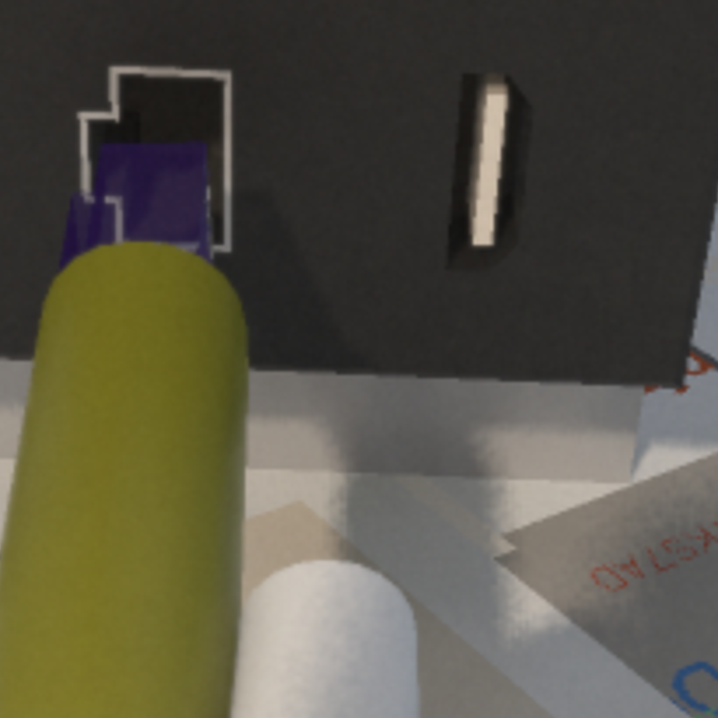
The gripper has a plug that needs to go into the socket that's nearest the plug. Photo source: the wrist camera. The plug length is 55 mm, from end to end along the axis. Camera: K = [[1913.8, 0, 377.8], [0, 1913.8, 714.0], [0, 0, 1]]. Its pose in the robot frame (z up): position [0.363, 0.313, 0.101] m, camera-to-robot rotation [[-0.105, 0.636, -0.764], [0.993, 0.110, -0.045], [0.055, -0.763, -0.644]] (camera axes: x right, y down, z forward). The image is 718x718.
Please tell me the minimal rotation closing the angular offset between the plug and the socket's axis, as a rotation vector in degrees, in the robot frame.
[0, -3, -1]
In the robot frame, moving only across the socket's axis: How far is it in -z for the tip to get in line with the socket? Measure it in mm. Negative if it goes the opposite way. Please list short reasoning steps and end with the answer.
Move right ≈ 0.1 mm, along [-0.11, 0.98, -0.17]
Move away from the camera ≈ 0.2 mm, along [0.02, -0.17, -0.99]
z: 0.1 × -0.17 + 0.2 × -0.99 = -0.2 mm
So: +0.2
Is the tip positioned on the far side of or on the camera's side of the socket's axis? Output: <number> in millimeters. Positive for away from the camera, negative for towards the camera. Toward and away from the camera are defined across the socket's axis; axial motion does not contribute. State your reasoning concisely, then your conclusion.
Tip at (160, 223), socket at (172, 161)
Gap along the axis ≈ 10.0 mm
Pushed straight in, it lands at (171, 159)
Its miss has a component of 2.4 px towards the camera
Scale that way ≈ 13.51 px/mm
Offset = 2.4 / 13.51 = 0.2 mm
So: -0.2
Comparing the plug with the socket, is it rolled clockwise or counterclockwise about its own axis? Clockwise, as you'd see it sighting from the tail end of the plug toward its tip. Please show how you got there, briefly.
Across its tip, its midline runs from (93, 224) to (227, 222)
Matched to the socket, that would run from (93, 221) to (228, 226)
So it's rolled about 3° counterclockwise
So: counterclockwise
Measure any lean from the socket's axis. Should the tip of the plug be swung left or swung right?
It should be swung right.
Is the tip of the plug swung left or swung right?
It's swung left.
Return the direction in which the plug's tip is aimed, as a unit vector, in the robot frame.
[-0.99, -0.14, 0.06]
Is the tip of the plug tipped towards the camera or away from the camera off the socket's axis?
towards
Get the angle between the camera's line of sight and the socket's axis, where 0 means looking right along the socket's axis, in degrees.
25
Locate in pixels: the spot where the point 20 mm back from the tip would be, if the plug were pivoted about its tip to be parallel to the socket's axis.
(134, 379)
